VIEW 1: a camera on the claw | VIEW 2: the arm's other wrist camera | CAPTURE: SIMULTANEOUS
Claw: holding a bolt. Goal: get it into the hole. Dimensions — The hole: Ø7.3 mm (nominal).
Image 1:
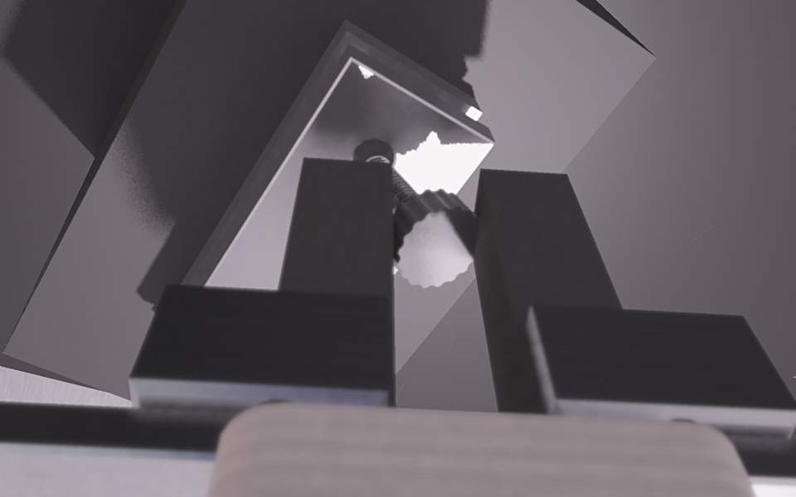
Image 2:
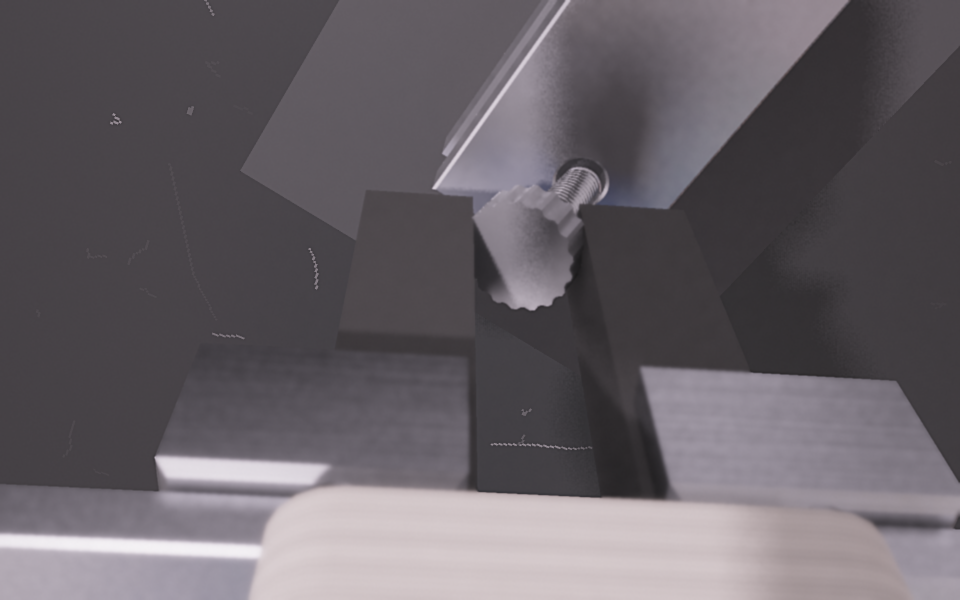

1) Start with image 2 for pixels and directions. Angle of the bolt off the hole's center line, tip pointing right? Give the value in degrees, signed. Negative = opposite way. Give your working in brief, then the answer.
Tip at [581, 186]
20 mm back along its center line: [531, 240]
If it were straight, that would be at [584, 253]
The difference has a component of 52.1 px left
At about 8.06 px/mm, that's 52.1 / 8.06 = 6.5 mm
Its tail end leans asin(6.5 / 20) = 19° that way, so its tip points right
Answer: 19
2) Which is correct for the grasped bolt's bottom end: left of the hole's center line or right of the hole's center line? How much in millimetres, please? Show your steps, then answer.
Tip at [581, 186], hole at [580, 182]
Gap along the axis ≈ 2.8 mm
Pushed straight in, it lands at [581, 177]
Its miss has a component of 1.1 px right
Scale that way ≈ 6.99 px/mm
Offset = 1.1 / 6.99 = 0.2 mm
Answer: Right, 0.2 mm
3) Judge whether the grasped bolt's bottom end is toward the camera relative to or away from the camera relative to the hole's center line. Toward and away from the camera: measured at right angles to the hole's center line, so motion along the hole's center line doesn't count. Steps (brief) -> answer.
Image 2: tip at [581, 186], hole at [580, 182]
Image 1: tip at [374, 170], hole at [373, 159]
Let g be the gap along the axis, d the offset away from image 2's camera, and s the offset to the right in image 2
s ≈ 0.2 mm
In image 2 it looks 0.5 mm out along the axis: 0.41 g + 0.91 d = 0.5
In image 1 it looks 1.9 mm out along the axis: 0.45 g - 0.89 d - 0.04 s = 1.9
Solving: g = 2.8 mm, d = -0.7 mm
Answer: Toward
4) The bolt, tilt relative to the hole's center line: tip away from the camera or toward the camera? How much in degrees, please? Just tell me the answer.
Away, 5°
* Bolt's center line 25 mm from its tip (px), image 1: [441, 247]
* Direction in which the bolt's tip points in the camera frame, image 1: [-0.42, -0.53, 0.73]
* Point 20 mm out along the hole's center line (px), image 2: [582, 248]
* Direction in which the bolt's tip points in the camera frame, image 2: [0.40, -0.43, 0.81]
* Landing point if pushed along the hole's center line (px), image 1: [373, 163]
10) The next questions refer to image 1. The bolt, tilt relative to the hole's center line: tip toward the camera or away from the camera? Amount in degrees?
Toward, 6°
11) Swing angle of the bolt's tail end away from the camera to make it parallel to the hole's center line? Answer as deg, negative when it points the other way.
-6
